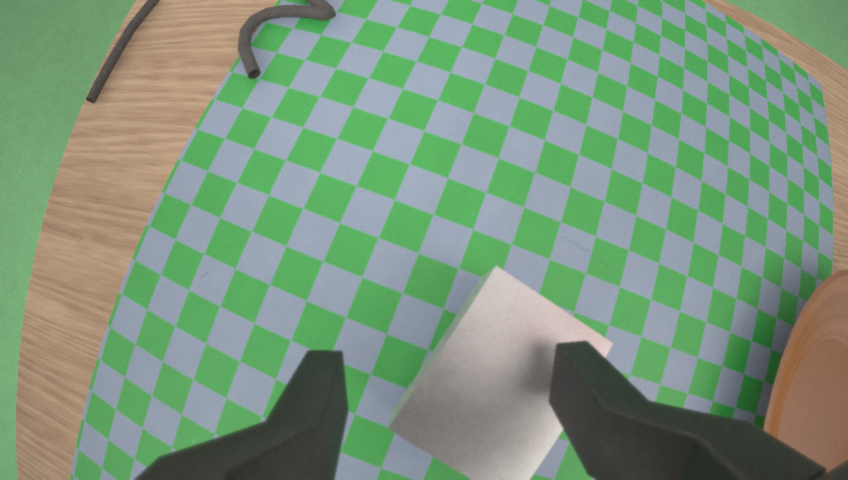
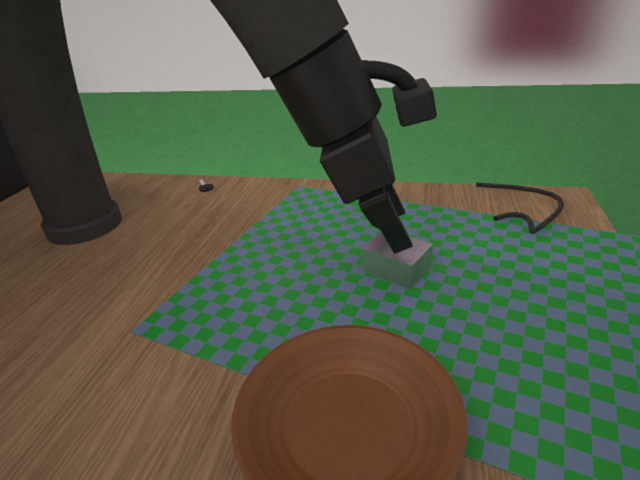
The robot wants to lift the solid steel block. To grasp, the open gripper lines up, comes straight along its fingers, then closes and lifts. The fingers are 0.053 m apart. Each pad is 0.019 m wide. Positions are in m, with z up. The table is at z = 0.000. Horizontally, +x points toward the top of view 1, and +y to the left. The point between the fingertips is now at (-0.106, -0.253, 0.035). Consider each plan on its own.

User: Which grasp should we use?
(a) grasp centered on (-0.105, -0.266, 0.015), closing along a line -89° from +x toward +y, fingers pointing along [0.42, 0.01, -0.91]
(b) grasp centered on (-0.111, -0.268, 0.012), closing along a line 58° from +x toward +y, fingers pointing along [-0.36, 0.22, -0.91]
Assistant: (b)

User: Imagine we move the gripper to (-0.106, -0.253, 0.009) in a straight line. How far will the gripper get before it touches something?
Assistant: About 0.004 m

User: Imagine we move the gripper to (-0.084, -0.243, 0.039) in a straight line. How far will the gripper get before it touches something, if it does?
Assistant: All the way

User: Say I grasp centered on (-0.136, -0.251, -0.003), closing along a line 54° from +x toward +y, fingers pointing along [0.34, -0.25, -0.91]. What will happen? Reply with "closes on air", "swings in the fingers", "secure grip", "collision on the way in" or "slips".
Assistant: collision on the way in

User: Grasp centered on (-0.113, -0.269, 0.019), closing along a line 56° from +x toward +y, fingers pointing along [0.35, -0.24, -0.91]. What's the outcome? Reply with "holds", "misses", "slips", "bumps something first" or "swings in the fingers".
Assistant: holds

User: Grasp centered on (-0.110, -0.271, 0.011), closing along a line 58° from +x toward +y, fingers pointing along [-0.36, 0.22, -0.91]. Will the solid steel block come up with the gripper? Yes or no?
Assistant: Yes

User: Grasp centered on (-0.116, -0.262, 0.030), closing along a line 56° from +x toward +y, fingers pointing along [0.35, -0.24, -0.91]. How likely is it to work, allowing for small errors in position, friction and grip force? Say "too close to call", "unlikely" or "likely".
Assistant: too close to call

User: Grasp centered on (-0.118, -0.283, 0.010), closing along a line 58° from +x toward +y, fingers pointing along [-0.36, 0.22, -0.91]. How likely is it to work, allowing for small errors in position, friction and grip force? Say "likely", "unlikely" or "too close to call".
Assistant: unlikely

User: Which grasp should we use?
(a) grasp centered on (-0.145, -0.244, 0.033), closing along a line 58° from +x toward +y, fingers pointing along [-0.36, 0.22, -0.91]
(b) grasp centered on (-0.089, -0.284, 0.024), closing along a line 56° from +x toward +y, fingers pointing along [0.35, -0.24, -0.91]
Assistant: (b)
